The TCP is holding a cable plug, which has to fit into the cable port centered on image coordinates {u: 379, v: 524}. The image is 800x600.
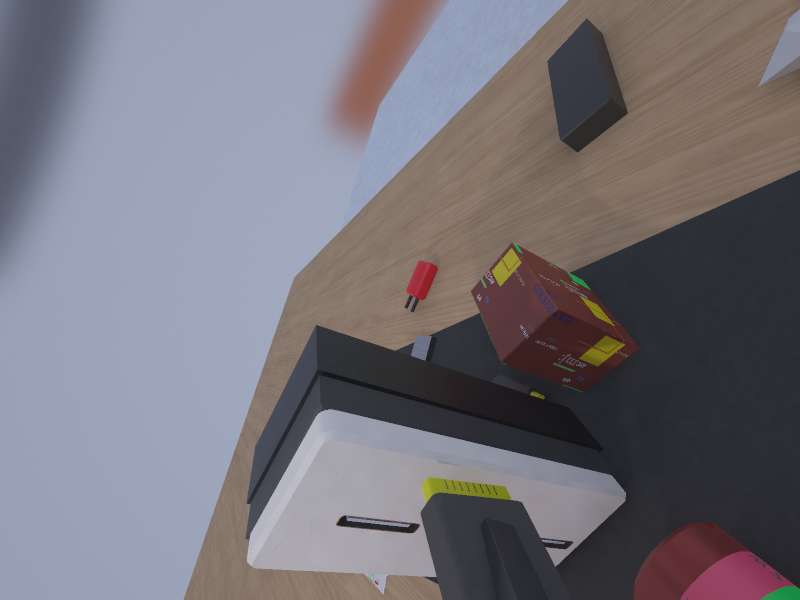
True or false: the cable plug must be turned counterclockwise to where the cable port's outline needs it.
False

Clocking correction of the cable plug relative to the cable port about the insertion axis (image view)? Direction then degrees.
CW 4 deg

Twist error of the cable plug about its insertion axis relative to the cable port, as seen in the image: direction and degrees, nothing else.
counterclockwise 4°

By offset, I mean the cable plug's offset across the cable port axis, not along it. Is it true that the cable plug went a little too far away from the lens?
No

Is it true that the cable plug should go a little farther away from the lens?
Yes

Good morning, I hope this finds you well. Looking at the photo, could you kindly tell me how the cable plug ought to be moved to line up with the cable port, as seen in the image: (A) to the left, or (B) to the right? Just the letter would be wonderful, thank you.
A

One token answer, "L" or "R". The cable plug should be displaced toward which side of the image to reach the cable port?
L

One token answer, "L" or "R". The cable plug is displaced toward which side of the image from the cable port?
R
